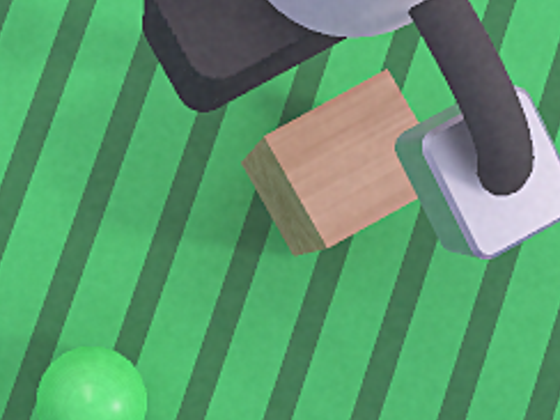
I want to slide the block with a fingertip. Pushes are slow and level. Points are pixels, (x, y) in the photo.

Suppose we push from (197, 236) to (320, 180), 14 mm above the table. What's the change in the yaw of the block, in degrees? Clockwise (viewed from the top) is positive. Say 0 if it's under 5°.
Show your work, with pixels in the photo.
In the photo, it goes mostly right.
The center of mass is at (336, 170). Projected to the push's height, it's at (325, 176).
The push's line passes through the center of mass.
Pushing right, through the center of mass, slides it with almost no turn.
Answer: 0
